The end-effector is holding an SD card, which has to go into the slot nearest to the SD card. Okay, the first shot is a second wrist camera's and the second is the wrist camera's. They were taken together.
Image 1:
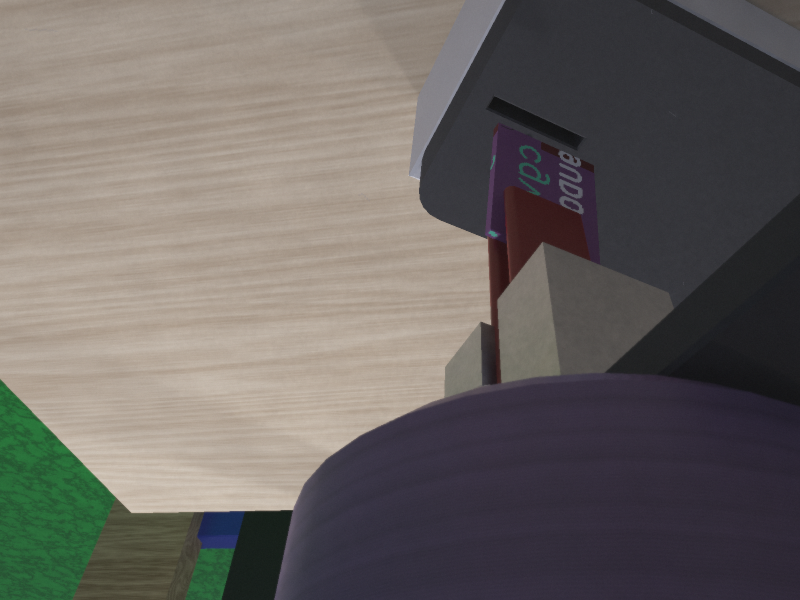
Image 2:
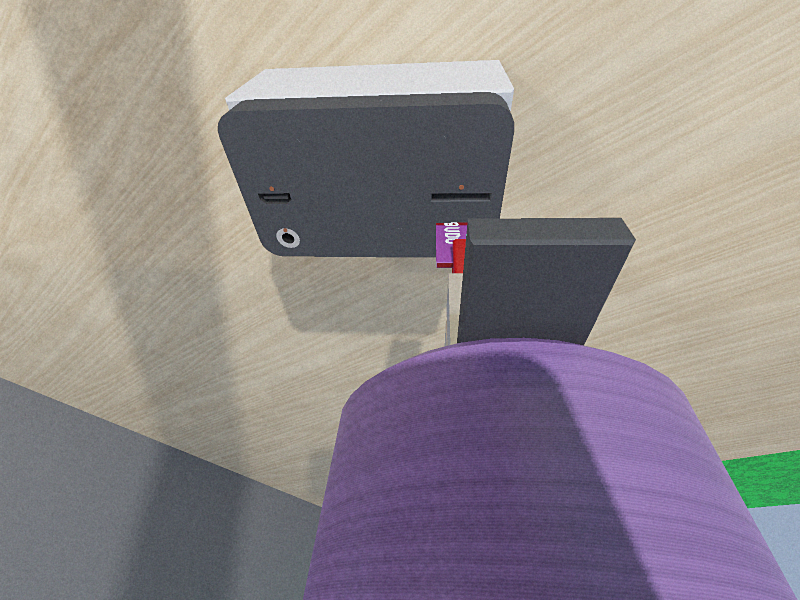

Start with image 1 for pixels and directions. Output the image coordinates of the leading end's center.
[544, 146]
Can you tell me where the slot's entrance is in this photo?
[536, 123]
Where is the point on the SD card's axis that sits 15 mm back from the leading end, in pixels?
[544, 193]
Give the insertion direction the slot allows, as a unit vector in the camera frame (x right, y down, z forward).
[0.07, -0.70, 0.71]
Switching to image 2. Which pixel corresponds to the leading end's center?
[465, 224]
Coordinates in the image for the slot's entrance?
[460, 197]
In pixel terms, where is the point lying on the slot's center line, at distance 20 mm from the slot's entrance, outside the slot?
[462, 223]
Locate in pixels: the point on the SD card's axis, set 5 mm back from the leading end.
[466, 230]
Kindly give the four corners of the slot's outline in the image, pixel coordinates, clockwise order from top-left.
[431, 194], [490, 193], [489, 200], [431, 200]
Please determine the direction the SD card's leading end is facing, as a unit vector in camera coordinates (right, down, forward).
[0.07, -0.58, 0.81]
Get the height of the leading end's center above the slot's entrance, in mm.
16.4 mm
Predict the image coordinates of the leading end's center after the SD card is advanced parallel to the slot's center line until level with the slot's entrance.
[463, 203]
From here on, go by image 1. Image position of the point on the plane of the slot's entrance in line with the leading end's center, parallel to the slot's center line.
[538, 110]
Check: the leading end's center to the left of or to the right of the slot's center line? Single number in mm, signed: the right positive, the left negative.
0.8
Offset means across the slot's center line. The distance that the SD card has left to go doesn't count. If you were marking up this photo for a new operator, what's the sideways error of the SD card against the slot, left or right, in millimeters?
Right, 0.8 mm
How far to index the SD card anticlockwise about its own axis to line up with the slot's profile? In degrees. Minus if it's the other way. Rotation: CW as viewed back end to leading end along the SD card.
0
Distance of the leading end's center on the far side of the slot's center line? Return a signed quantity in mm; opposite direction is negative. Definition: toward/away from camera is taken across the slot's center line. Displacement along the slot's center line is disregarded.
-3.3
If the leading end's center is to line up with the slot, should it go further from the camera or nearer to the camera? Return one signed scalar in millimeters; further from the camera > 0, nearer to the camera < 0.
3.3
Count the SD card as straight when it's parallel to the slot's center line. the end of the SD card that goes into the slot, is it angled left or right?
right
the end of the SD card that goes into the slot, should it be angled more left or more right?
left
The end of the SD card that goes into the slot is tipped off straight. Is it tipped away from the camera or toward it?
toward
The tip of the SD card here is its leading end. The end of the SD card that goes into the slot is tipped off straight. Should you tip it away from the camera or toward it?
away
